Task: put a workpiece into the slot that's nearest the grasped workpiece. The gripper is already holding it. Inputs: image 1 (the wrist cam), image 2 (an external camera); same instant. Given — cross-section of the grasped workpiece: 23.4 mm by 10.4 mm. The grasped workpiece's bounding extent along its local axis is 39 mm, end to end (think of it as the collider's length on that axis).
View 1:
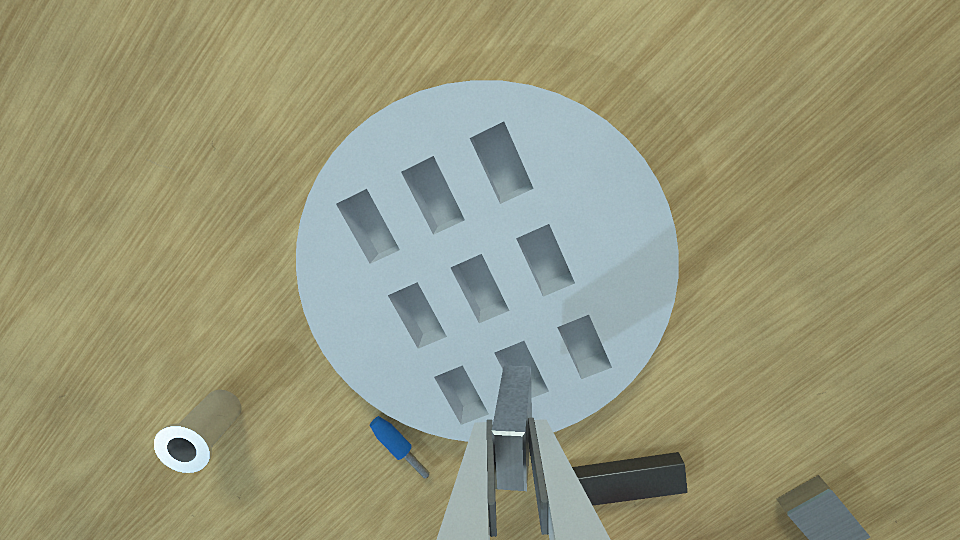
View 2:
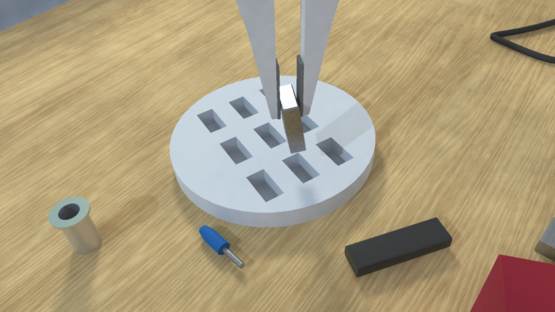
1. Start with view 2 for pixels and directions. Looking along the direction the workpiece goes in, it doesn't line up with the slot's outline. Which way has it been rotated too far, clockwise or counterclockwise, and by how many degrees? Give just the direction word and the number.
clockwise 22
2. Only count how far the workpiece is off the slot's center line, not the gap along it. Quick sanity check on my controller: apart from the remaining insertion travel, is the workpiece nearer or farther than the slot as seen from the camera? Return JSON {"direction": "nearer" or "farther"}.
{"direction": "farther"}
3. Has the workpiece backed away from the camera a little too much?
Yes
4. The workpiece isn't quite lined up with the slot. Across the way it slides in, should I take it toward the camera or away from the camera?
toward
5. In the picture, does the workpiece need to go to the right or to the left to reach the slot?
It needs to go to the right.
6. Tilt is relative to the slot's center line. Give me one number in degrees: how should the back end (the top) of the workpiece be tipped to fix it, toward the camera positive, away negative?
-3°
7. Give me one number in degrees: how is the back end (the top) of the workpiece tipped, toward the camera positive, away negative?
+3°
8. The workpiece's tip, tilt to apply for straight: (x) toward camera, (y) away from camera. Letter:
x
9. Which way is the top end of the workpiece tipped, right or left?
It's tipped left.
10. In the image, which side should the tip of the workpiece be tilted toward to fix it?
Left
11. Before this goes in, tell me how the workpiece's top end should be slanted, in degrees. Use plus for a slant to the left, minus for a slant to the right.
-6°
